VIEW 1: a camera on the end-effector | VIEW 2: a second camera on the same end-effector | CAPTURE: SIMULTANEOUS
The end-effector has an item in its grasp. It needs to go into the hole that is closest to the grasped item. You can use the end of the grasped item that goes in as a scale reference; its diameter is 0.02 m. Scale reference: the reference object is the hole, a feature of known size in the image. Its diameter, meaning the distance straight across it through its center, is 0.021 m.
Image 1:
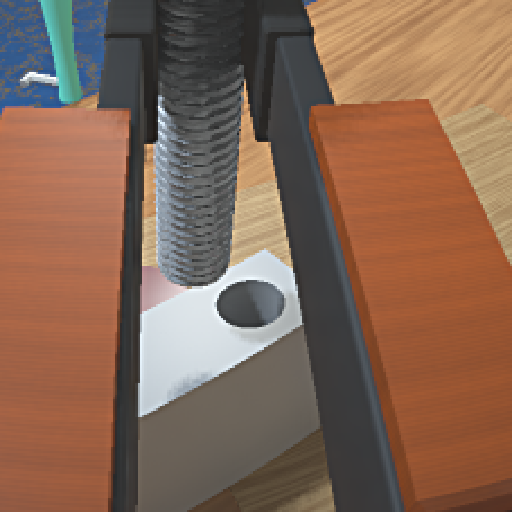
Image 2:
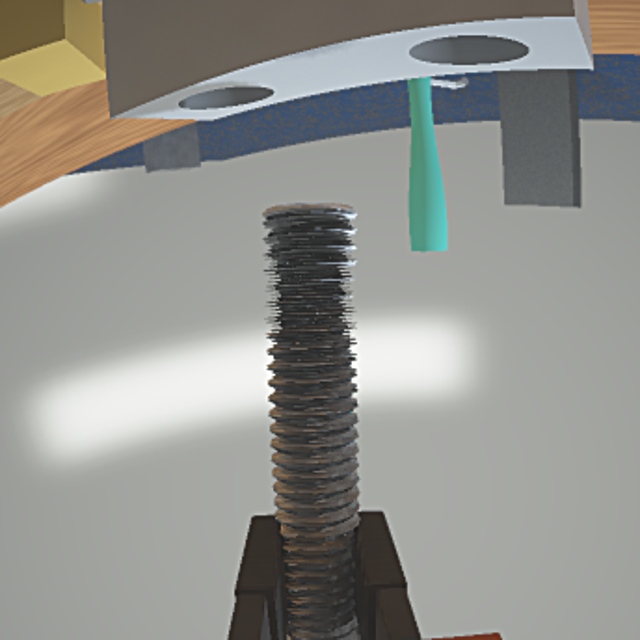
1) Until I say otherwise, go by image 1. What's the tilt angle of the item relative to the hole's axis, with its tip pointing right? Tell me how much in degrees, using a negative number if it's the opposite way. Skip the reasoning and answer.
-5
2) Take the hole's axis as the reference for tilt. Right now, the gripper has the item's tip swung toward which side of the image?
Left
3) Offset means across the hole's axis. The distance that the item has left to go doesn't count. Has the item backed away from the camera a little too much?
No
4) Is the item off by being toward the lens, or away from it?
Toward the lens, 8.9 mm.
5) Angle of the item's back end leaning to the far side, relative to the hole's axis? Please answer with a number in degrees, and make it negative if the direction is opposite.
-9
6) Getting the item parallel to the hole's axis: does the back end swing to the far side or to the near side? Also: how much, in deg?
Far side, 9°
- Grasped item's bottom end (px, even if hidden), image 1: (193,261)
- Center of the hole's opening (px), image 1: (250,303)
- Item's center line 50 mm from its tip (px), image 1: (197,122)
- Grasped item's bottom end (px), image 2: (309,209)
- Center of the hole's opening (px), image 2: (226,98)
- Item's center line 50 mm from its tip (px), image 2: (314,441)
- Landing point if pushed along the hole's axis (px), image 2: (297,80)
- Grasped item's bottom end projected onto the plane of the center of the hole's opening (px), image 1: (199,327)
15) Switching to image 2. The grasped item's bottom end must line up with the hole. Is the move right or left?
Left
